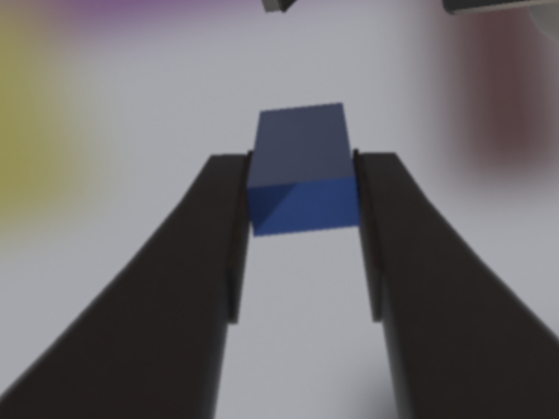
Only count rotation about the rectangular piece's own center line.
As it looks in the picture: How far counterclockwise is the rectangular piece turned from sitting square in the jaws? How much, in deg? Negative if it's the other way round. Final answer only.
5.6
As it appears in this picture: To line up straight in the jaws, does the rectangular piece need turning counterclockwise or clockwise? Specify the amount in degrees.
5.6° clockwise
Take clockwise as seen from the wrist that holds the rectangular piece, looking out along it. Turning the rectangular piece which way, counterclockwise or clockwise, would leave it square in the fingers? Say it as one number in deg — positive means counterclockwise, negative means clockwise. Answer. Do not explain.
-5.6
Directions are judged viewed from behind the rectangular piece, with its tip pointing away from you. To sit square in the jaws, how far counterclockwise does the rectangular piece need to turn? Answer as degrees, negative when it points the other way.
-5.6
